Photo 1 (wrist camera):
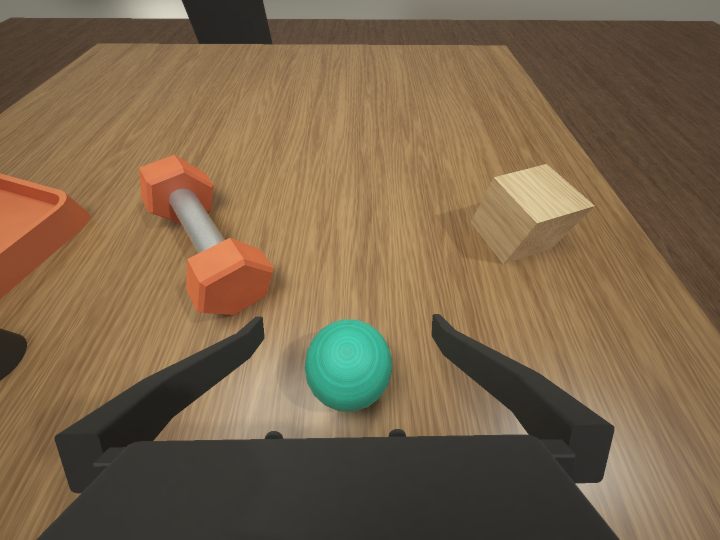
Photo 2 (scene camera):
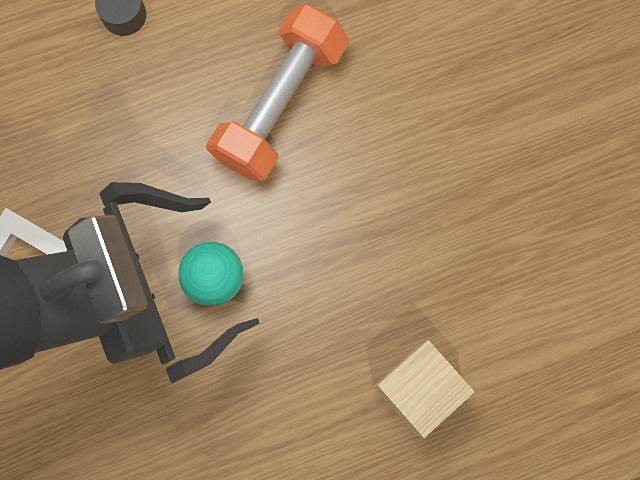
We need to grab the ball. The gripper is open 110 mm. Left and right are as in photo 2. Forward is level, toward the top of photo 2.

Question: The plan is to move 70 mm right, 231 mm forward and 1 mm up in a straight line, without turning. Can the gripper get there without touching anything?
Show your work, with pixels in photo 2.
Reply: Path of the gripper's tip: (228, 262) to (309, 15)
Height above the table: 46 mm to 47 mm
After 43 mm, a finger hits the dumbbell at (223, 152).
Answer: No
